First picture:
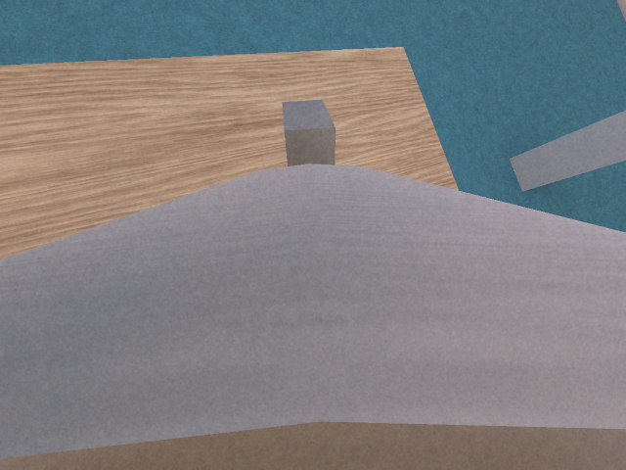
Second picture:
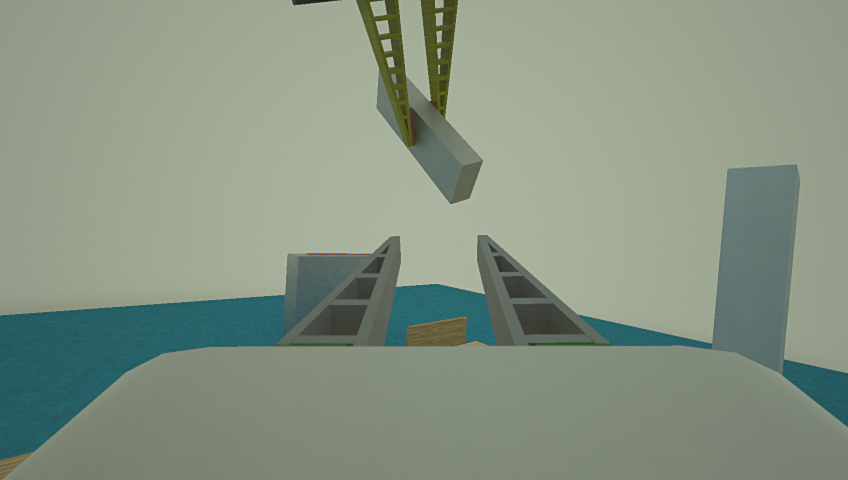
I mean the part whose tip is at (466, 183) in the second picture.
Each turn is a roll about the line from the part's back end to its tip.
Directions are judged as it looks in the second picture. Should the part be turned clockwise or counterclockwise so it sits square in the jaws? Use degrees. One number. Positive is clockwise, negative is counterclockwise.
-4
